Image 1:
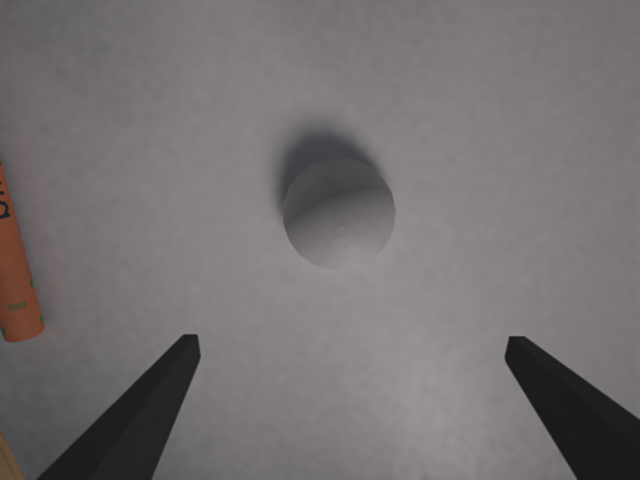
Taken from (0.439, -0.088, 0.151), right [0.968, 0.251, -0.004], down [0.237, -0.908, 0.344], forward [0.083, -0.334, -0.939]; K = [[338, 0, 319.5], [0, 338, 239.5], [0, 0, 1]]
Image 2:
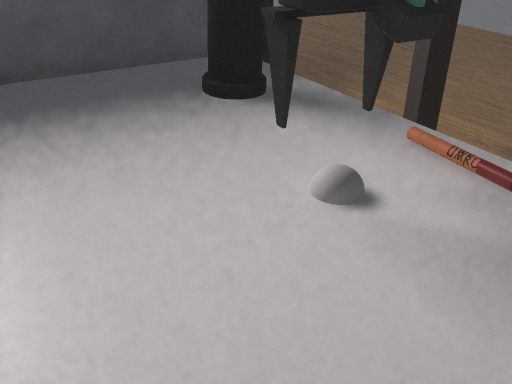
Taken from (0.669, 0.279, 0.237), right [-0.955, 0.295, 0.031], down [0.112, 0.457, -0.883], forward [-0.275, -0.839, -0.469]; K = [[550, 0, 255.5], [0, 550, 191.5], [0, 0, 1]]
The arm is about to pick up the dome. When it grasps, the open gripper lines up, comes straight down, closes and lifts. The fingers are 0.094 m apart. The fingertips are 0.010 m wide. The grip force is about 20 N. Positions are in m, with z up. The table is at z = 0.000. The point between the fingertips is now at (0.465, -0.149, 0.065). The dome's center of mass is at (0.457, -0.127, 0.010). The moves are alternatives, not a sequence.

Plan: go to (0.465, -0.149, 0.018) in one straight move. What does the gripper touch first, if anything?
Nothing

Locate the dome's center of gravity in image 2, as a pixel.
(337, 182)

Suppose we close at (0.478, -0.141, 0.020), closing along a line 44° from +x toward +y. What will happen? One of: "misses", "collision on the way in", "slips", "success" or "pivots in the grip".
misses
